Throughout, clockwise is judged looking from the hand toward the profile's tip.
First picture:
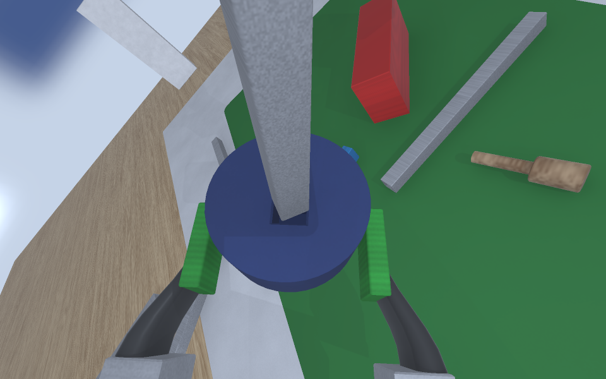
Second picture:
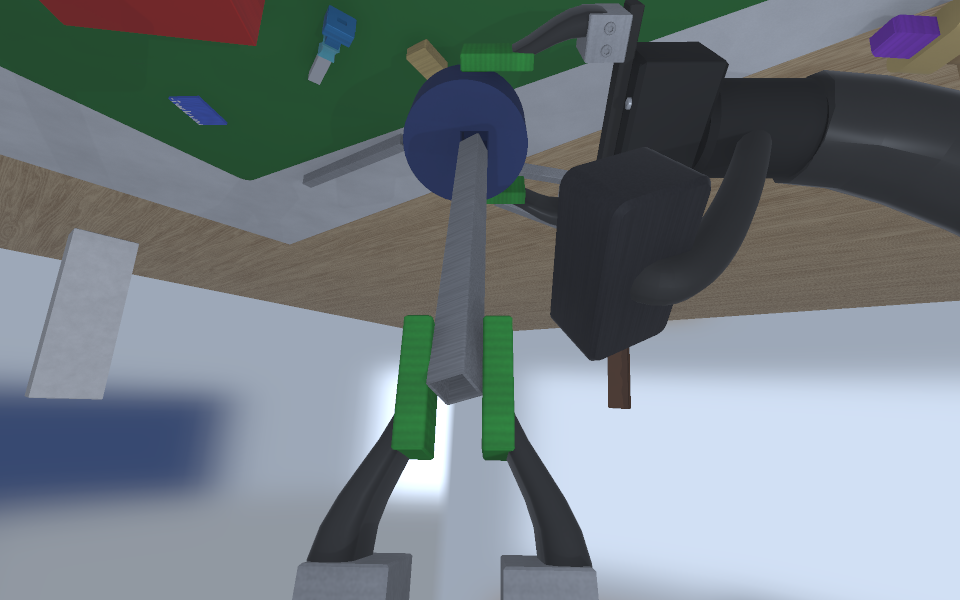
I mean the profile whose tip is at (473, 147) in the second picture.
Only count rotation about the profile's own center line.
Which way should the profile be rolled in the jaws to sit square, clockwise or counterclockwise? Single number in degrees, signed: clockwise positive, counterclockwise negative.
26.3

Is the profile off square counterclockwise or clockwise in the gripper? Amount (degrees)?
Counterclockwise, 26.3 deg
